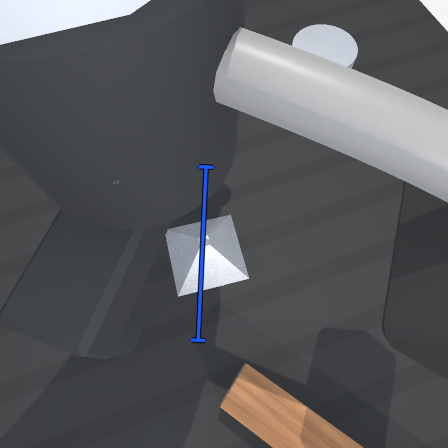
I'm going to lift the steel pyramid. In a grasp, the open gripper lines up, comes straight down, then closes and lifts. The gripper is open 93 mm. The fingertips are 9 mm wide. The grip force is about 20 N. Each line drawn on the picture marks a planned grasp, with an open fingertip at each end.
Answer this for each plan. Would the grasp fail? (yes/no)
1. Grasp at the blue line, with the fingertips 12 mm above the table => yes
